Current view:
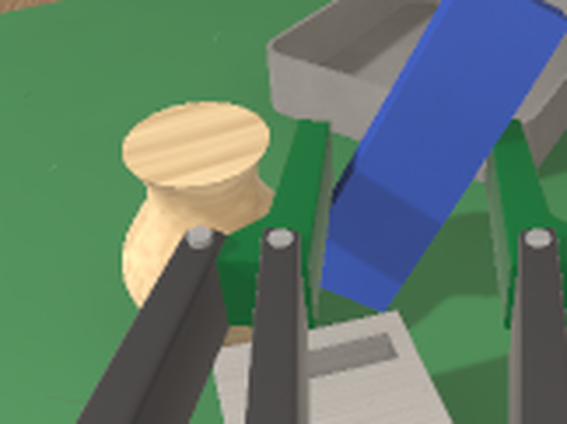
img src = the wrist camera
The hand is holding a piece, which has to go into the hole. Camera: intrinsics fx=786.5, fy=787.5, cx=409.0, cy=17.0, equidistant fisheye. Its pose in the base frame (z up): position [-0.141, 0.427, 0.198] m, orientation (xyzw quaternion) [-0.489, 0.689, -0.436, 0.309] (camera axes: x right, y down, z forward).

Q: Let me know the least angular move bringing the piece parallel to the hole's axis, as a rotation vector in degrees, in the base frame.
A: [-30, 2, 0]
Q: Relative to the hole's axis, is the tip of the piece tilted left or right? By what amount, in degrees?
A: left, 29°
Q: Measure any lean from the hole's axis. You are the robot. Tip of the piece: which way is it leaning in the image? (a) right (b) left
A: b
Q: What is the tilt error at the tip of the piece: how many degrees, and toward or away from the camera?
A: 5° toward the camera
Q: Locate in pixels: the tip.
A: (339, 283)
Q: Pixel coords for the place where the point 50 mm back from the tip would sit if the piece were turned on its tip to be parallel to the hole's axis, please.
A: (327, 109)
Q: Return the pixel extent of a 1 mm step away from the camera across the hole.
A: 2.8
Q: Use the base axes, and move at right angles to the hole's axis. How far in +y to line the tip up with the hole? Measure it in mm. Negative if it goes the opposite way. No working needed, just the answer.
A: -0.6
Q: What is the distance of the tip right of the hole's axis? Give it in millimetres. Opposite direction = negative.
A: -0.8
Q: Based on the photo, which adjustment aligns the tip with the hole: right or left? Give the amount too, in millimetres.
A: right, 0.8 mm
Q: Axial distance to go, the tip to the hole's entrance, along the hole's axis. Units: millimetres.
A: 27.2 mm
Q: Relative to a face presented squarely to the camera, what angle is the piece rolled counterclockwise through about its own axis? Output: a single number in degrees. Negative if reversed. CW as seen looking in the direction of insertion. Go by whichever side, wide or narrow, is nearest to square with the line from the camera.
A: 16
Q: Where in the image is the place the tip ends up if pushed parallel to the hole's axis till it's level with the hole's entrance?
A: (345, 354)
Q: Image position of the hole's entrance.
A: (348, 355)
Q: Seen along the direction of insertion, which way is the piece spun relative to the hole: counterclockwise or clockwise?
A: It's spun clockwise.
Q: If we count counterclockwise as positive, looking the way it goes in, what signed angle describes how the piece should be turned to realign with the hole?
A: 19°
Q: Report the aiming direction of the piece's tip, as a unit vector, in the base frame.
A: [0.03, 0.49, -0.87]
